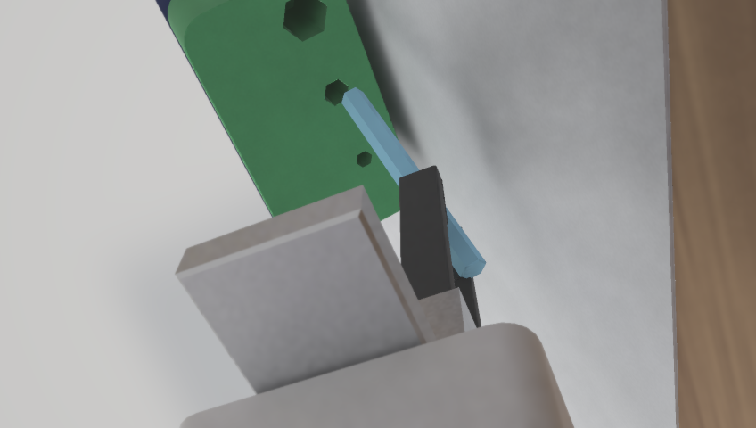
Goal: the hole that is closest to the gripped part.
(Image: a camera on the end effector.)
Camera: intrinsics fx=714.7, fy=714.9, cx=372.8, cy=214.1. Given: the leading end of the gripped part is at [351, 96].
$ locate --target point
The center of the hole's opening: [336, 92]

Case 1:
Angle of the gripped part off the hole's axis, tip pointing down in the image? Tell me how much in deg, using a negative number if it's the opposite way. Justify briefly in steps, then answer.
Tip at [351, 96]
50 mm back along its center line: [425, 202]
If it were straight, that would be at [417, 157]
The difference has a component of 50.9 px down in the image
At about 3.33 px/mm, that's 50.9 / 3.33 = 15.3 mm
Its back end leans asin(15.3 / 50) = 18° that way, so its tip points up in the image
Answer: -18

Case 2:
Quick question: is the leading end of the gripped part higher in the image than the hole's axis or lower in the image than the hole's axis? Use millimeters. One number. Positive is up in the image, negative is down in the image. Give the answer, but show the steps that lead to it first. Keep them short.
Tip at [351, 96], hole at [336, 92]
Gap along the axis ≈ 8.5 mm
Pushed straight in, it lands at [343, 88]
Its miss has a component of 3.4 px up in the image
Scale that way ≈ 2.92 px/mm
Offset = 3.4 / 2.92 = 1.2 mm
Answer: +1.2

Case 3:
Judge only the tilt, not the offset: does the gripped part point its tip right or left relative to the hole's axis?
Left

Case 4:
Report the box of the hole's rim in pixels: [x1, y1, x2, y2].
[324, 80, 348, 105]

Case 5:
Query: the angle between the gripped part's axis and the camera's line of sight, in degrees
45 degrees

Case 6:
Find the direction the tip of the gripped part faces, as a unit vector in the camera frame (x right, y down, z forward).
[-0.43, -0.68, 0.59]

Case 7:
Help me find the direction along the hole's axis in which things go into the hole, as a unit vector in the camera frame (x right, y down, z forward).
[-0.37, -0.45, 0.81]

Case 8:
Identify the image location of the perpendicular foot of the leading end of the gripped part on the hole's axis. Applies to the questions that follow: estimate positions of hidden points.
[345, 101]
